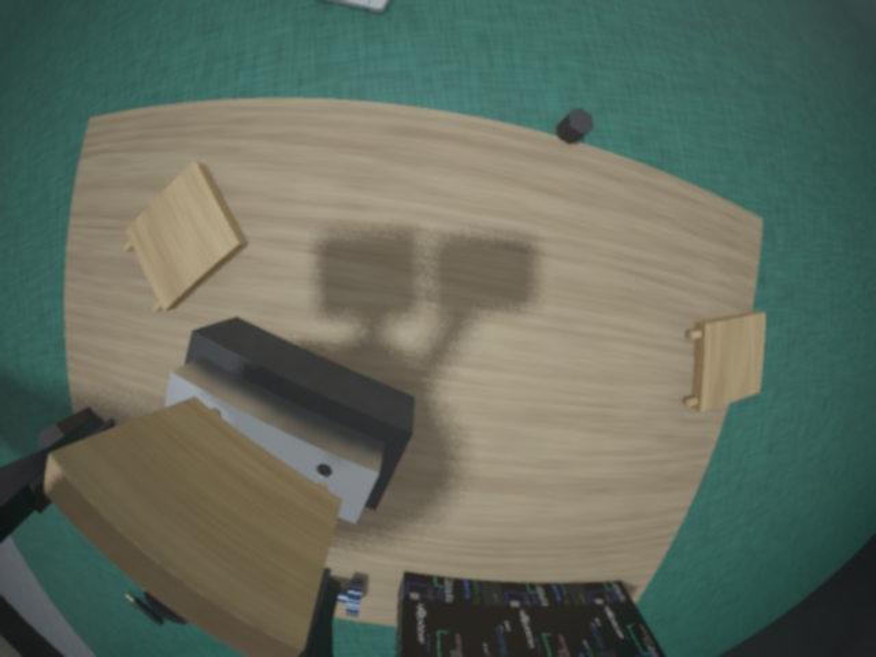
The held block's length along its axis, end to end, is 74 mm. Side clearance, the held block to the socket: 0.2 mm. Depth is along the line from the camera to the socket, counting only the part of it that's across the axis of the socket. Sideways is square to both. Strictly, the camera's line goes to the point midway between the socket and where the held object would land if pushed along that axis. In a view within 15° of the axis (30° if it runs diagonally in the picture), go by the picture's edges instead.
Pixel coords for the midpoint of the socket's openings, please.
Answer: (269, 446)
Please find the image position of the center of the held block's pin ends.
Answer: (267, 452)
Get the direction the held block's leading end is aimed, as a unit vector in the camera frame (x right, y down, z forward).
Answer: [-0.11, -0.02, 0.99]
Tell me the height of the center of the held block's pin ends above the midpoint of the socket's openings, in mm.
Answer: 11 mm
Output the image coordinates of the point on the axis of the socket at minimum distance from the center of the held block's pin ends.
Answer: (258, 460)
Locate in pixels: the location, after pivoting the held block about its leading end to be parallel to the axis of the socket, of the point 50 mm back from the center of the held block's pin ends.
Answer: (197, 543)
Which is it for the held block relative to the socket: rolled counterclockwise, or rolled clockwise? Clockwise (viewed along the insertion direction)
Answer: Clockwise
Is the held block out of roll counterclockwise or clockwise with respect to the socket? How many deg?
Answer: Clockwise, 10°
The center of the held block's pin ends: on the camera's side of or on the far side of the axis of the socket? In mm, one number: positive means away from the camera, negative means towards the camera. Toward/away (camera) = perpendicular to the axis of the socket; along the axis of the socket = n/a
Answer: -5
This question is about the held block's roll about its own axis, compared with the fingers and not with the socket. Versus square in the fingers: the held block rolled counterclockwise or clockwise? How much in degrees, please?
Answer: 0°
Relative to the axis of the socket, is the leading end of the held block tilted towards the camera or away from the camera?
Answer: Away
